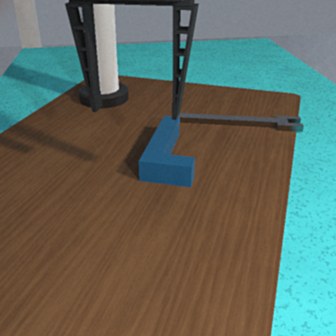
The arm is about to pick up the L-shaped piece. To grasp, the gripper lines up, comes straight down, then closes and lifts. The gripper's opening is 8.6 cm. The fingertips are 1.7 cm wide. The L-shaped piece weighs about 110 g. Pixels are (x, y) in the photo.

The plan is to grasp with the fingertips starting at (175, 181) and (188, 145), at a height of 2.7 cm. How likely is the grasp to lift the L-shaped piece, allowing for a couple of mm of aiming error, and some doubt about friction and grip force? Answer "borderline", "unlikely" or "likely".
borderline
